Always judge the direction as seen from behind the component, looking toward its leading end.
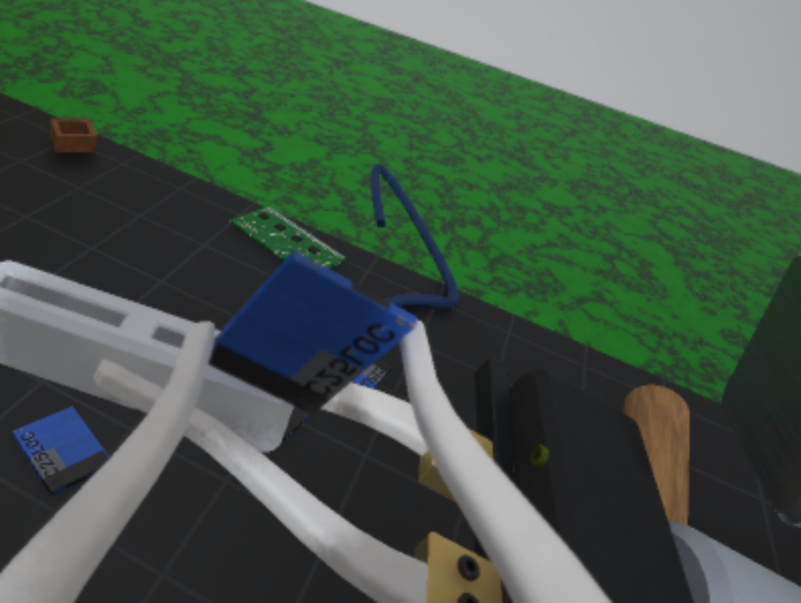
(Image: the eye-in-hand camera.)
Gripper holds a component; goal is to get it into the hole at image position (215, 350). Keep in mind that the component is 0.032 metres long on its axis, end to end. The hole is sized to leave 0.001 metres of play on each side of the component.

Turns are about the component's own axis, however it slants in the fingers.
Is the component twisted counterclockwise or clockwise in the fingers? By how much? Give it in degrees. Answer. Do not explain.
clockwise, 7°

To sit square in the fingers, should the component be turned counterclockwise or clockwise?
counterclockwise
